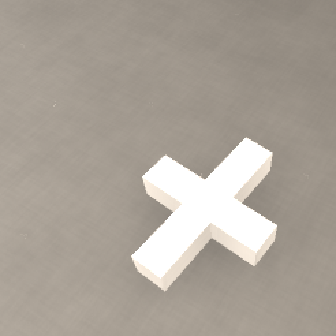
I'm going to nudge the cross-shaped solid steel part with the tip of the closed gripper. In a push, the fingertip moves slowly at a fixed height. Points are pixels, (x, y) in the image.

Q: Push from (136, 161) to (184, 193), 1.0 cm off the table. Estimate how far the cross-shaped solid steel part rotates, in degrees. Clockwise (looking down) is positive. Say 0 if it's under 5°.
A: 0

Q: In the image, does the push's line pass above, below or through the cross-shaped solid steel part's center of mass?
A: Through it

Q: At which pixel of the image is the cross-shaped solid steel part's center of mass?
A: (208, 208)

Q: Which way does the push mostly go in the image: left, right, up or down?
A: right
